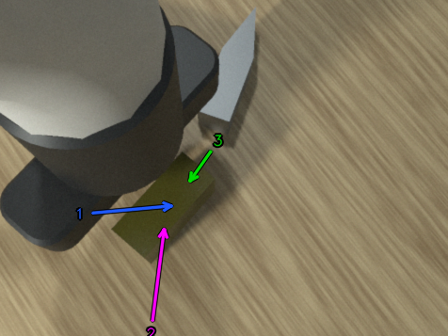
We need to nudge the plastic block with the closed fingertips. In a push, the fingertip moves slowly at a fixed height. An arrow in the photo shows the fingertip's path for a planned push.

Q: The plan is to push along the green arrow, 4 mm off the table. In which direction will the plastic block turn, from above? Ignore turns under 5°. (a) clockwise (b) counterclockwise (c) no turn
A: c

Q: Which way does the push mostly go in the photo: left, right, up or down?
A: down

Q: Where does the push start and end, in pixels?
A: From (210, 151) to (190, 180)
